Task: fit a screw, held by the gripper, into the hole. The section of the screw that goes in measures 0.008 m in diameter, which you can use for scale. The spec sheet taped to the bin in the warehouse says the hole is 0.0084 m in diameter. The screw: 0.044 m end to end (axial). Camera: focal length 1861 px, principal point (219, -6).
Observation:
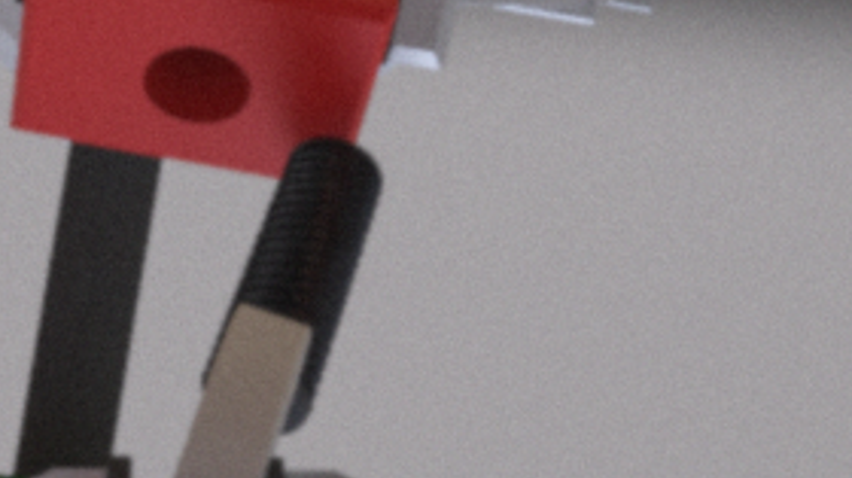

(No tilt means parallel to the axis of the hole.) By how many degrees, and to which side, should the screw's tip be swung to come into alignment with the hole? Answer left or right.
10 degrees, left
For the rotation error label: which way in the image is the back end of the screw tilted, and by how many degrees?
Left, 10°
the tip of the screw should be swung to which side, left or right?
left
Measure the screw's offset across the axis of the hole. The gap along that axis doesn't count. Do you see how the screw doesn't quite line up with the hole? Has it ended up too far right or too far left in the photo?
It's ended up too far right.
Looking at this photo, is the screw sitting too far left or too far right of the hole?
It's sitting too far right.
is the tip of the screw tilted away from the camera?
yes
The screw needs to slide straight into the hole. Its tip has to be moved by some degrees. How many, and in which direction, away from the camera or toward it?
4 degrees, toward the camera.
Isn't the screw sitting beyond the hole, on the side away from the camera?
Yes
